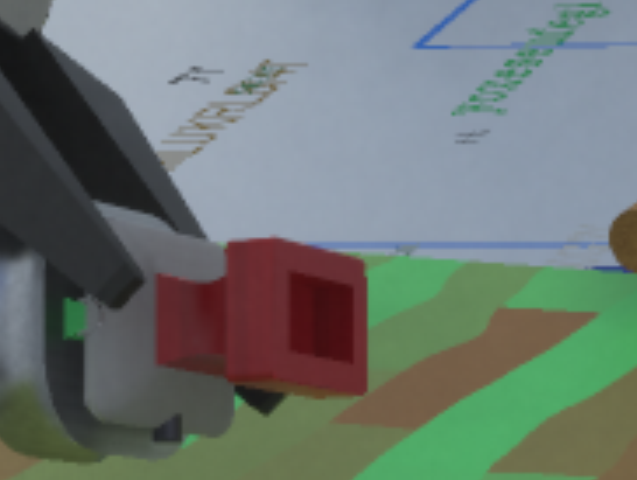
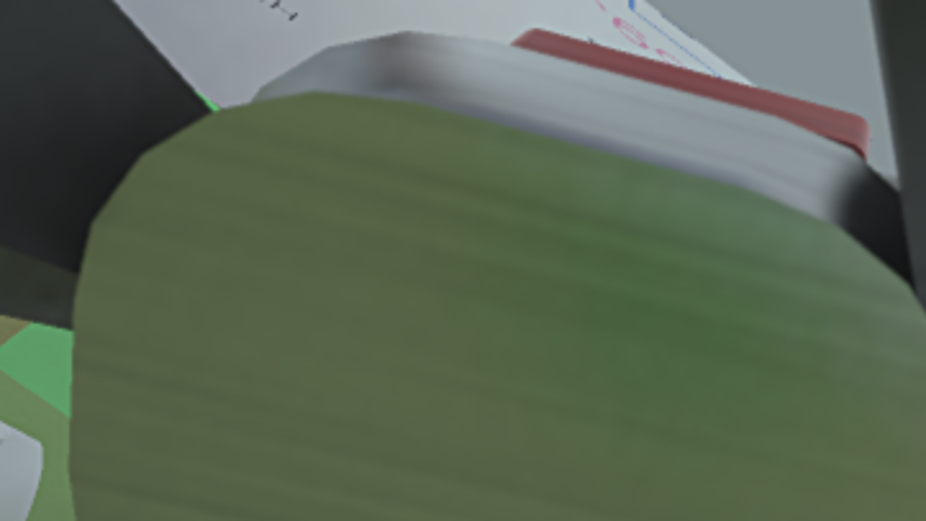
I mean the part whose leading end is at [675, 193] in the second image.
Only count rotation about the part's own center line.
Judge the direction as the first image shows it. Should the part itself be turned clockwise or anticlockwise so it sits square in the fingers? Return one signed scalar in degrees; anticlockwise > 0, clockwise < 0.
-16
